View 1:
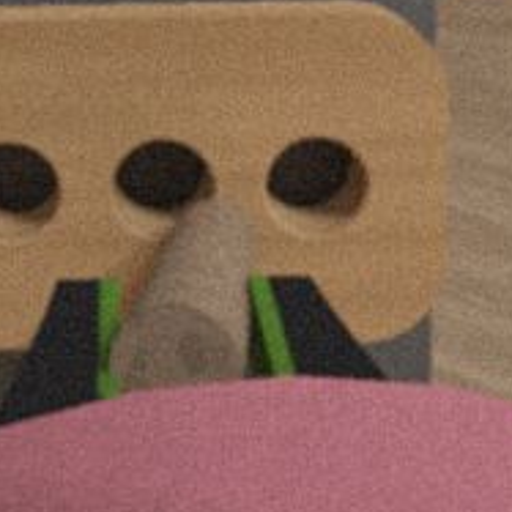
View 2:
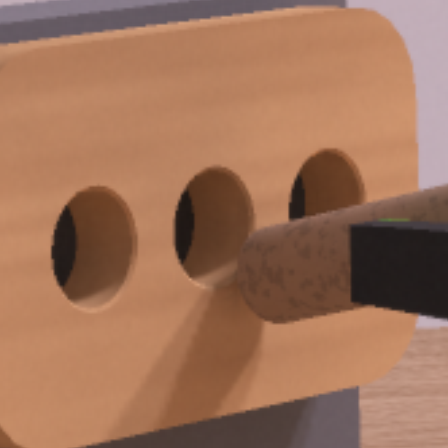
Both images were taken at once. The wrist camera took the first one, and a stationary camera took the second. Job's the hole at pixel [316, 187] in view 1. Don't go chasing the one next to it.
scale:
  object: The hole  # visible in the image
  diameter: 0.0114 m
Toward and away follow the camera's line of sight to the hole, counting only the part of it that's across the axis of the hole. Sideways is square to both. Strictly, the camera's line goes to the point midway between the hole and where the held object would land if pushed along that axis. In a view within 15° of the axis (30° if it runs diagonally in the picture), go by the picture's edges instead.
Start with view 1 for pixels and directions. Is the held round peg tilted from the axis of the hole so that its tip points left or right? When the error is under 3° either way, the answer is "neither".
right

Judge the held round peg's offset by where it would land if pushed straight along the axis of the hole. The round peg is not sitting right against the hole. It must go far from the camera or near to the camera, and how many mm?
Near to the camera, by 1.1 mm.

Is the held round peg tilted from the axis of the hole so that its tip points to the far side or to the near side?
far side

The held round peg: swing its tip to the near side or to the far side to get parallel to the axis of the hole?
near side

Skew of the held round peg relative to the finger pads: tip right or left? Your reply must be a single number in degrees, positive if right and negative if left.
+10
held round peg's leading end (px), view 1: (214, 244)
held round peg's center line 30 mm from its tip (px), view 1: (187, 332)
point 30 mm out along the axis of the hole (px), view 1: (390, 330)
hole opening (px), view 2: (327, 208)
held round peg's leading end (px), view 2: (275, 275)
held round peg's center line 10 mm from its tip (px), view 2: (340, 260)
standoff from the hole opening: 2.9 mm
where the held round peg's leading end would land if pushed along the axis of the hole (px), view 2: (253, 273)
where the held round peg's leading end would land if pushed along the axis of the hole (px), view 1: (212, 233)

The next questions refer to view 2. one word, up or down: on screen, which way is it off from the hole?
down

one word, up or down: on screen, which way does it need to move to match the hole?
up

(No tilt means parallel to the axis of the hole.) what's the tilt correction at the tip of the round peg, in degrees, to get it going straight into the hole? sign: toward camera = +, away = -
+12°

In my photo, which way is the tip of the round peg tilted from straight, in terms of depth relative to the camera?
Away from the camera
